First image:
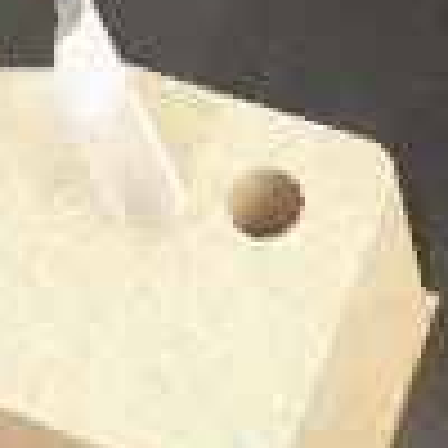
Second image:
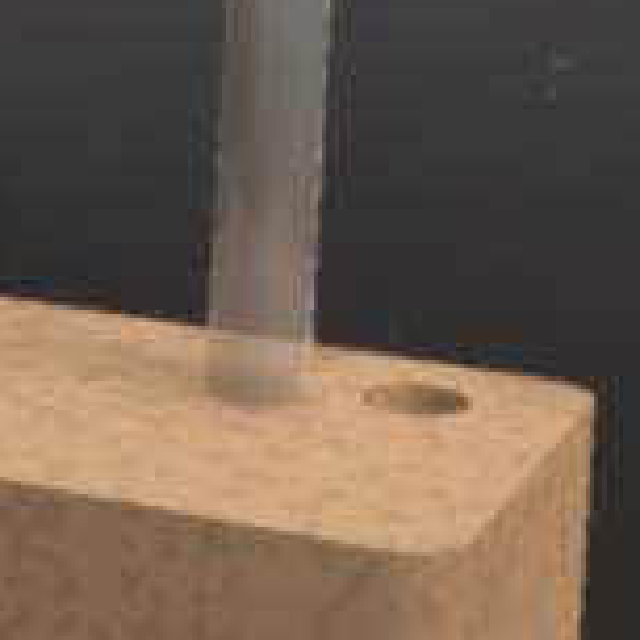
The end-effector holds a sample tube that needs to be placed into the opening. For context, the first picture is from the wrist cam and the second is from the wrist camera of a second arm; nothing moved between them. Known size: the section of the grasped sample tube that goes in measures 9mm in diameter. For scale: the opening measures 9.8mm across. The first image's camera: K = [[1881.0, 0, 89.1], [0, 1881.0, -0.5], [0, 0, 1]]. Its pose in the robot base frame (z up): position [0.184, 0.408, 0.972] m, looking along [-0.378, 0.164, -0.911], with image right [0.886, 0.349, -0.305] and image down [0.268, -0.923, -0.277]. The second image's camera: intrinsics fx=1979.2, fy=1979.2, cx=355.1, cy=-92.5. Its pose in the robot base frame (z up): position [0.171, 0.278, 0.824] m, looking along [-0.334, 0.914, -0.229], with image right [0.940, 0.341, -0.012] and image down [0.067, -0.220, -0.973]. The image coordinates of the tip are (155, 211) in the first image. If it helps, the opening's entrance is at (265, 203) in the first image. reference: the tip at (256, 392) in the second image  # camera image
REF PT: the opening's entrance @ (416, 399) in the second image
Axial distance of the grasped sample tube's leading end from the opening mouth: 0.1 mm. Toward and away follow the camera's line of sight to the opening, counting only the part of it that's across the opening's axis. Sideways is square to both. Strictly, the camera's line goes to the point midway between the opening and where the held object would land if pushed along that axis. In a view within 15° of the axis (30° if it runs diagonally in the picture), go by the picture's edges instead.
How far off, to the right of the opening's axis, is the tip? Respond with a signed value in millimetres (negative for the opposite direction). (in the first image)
-13.0
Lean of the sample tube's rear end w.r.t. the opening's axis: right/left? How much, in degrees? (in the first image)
0 degrees
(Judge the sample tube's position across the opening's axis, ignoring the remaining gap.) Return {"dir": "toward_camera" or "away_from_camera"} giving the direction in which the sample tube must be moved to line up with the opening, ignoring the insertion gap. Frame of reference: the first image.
{"dir": "toward_camera"}
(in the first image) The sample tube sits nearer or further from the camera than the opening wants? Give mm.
Further, 5.4 mm.
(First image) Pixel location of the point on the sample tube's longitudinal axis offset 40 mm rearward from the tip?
(82, 79)
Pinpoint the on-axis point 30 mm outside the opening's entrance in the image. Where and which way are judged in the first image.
(225, 106)
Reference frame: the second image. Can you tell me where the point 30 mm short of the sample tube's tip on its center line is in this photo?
(275, 53)
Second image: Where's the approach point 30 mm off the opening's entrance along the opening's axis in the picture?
(435, 62)
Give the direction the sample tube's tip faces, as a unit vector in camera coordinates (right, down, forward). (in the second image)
[-0.06, 1.00, 0.04]
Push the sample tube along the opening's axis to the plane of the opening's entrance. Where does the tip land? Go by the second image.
(256, 393)
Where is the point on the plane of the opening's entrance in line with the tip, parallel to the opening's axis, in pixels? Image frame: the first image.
(155, 211)
